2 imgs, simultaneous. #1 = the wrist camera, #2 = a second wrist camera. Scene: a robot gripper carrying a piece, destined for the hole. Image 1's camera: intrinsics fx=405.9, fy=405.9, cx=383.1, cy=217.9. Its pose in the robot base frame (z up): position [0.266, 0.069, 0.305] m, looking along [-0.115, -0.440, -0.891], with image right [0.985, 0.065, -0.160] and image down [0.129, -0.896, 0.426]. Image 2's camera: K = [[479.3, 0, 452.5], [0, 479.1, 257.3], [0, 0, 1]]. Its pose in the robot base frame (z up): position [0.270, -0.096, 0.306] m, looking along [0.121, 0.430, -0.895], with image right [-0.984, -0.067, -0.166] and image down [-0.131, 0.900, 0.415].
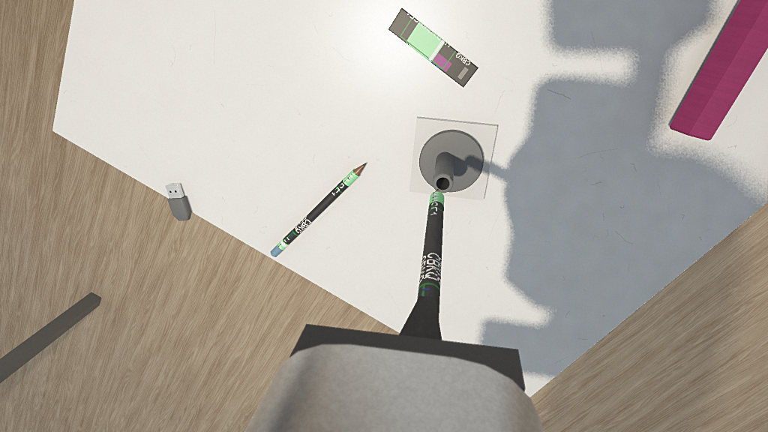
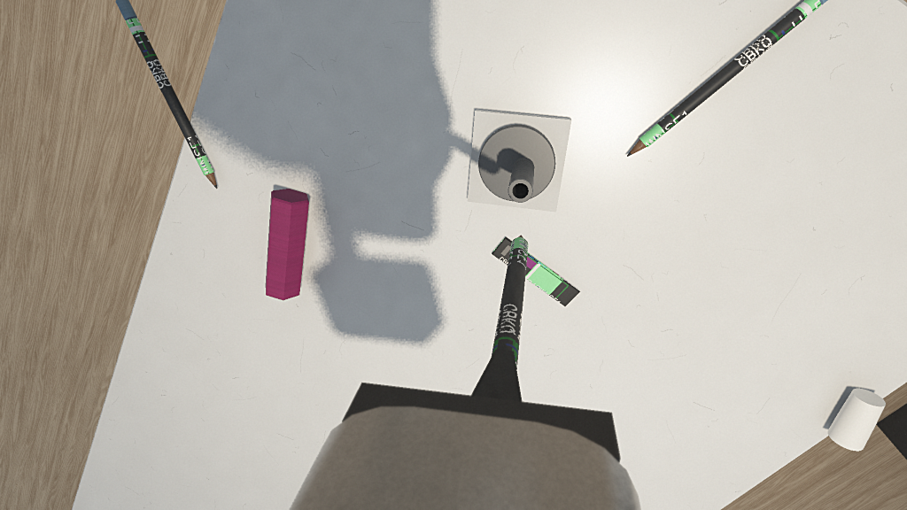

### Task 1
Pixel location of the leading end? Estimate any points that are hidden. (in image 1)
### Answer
(437, 189)

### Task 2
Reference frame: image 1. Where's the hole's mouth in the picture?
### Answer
(442, 183)

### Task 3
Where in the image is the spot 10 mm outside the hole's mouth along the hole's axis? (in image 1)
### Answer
(442, 189)

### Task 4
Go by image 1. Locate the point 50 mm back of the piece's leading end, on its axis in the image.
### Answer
(434, 233)

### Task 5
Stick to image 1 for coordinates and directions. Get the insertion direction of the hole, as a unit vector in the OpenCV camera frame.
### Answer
[0.16, -0.43, 0.89]

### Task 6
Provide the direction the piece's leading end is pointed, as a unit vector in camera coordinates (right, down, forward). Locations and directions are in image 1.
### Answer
[0.15, -0.44, 0.88]

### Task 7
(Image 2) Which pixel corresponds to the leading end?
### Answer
(520, 235)

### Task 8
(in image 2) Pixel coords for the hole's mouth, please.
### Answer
(520, 191)

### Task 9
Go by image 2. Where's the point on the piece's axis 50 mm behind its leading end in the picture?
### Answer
(514, 283)

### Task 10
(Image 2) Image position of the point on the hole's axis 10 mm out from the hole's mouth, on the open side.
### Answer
(519, 196)

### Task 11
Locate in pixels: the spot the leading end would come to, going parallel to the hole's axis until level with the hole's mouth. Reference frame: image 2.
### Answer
(523, 209)

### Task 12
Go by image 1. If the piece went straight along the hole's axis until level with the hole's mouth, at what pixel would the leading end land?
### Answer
(440, 168)

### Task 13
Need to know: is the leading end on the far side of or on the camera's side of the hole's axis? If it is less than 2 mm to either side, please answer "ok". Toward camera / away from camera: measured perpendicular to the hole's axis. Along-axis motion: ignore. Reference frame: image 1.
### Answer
camera's side

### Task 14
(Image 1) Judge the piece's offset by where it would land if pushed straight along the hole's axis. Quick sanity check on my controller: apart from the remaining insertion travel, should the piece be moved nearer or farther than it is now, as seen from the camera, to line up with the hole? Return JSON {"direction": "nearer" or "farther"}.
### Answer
{"direction": "farther"}

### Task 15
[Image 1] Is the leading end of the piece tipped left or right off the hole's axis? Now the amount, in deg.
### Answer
left, 1 degree

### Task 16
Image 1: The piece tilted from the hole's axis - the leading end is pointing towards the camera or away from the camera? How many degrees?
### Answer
towards, 1 degree

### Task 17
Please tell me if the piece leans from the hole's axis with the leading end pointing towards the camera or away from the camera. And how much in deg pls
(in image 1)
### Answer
towards, 1 degree

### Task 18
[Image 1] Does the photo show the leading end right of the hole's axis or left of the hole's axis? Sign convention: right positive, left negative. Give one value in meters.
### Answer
-0.003
